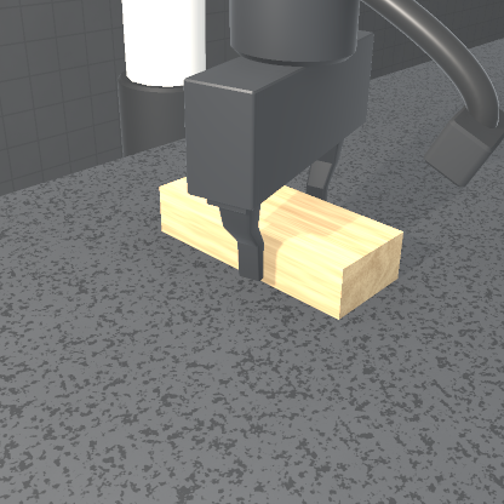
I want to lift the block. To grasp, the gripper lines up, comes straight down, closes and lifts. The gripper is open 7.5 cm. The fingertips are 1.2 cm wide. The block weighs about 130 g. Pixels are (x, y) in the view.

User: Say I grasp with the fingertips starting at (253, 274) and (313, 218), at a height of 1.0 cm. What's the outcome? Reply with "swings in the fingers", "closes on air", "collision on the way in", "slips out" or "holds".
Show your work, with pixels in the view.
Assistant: Way in: clear.
The fingers overlap it by 1.9 cm from their tips.
Width at the pads: 5.7 cm
Once gripped, the pads press on it about 15° from head-on.
Weight: about 130 g
Center of mass: (275, 231), 0.9 cm horizontally from the middle of where it's gripped
The pads can hold that.
Answer: holds
